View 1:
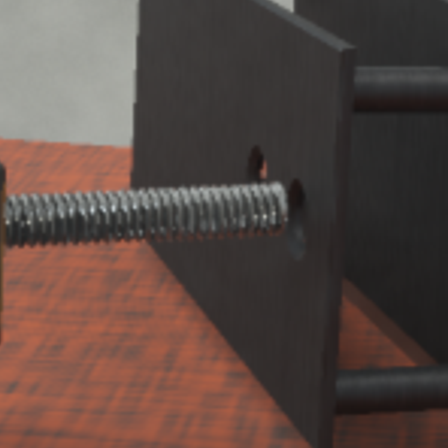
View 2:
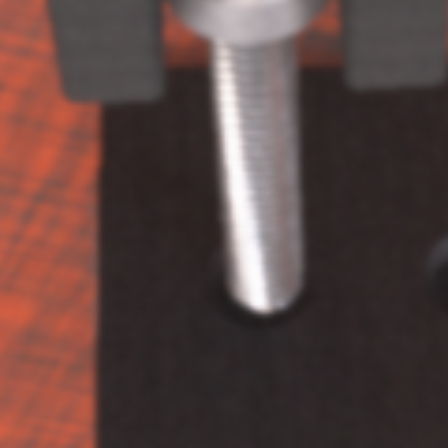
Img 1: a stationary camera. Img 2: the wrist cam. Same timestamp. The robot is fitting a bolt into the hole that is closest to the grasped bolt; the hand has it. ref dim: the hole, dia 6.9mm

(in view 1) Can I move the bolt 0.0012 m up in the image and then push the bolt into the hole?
No. That move goes the wrong way. Tilt the bolt's rear end 4° farther from the camera, pivoting on its tip. Move the bolt 0.0012 m down in the image. Then slide it straight in.
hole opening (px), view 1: (296, 219)
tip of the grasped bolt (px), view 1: (280, 209)
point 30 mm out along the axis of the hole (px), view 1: (26, 225)
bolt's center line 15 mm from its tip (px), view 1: (150, 215)
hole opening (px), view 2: (259, 281)
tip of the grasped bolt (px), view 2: (265, 280)
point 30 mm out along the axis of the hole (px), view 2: (276, 35)
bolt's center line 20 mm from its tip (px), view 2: (256, 122)
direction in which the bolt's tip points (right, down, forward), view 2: [0.05, 0.60, 0.80]
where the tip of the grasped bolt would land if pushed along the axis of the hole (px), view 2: (264, 293)
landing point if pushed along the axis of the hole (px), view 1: (296, 208)
